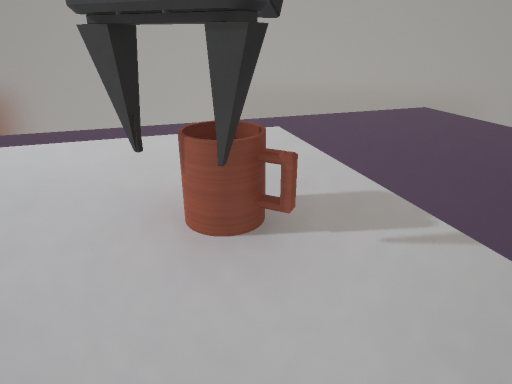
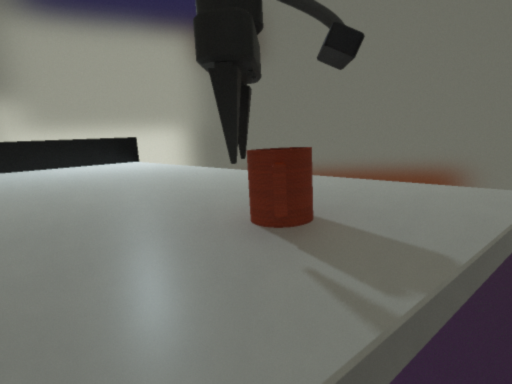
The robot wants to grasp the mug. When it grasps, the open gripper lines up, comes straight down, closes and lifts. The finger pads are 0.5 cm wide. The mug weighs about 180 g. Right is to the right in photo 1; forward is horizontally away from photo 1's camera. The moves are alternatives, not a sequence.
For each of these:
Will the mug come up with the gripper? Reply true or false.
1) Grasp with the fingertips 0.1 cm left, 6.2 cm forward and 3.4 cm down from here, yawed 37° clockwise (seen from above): true
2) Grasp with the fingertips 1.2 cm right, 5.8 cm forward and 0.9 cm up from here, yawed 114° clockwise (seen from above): false
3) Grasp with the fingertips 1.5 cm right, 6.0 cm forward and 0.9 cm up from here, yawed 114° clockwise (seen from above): false
